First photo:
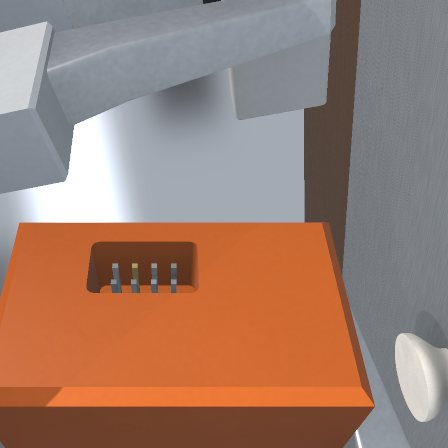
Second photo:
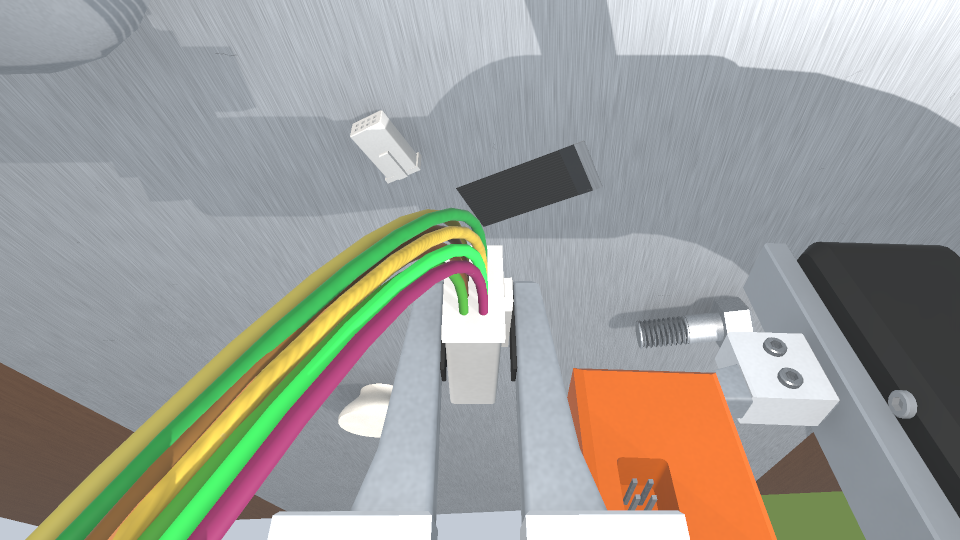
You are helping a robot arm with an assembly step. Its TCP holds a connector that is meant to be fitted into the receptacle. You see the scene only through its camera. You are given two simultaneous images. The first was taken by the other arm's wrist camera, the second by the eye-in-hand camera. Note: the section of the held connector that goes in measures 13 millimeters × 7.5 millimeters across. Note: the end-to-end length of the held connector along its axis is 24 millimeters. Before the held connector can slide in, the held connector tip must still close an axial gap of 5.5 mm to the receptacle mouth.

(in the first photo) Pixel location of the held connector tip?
(276, 98)
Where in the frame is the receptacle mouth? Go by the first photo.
(143, 266)
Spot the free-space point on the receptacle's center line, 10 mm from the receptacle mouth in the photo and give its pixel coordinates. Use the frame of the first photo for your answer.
(139, 209)
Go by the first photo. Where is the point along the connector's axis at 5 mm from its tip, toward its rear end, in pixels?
(276, 68)
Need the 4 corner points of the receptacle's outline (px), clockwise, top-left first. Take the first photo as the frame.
(92, 241), (197, 241), (199, 292), (85, 292)
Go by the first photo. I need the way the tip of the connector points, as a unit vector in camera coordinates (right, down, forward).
[0.18, 0.59, 0.79]
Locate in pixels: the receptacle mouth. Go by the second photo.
(650, 501)
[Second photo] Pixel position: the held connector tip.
(473, 368)
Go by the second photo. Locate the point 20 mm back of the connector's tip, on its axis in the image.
(473, 303)
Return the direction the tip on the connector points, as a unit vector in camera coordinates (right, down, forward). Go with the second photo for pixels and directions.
[-0.01, 0.60, 0.80]
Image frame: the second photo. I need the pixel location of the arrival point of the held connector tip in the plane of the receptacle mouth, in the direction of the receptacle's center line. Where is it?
(473, 386)
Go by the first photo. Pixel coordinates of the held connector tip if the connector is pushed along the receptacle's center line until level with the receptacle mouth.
(271, 129)
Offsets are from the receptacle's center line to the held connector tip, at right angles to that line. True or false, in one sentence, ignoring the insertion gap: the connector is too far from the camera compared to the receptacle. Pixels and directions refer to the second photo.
True, it is too far from the camera.
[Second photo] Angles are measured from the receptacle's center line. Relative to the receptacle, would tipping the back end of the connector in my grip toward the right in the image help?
No
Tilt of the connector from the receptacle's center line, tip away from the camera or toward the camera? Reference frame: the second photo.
Away
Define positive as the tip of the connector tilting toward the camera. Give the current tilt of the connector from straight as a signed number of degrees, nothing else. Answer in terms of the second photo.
-10
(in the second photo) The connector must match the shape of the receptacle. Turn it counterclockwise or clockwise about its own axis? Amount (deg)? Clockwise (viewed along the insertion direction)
Clockwise, 2 degrees
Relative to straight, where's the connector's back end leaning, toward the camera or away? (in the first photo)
It's leaning toward the camera.
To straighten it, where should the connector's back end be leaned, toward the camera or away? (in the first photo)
It should be leaned away from the camera.
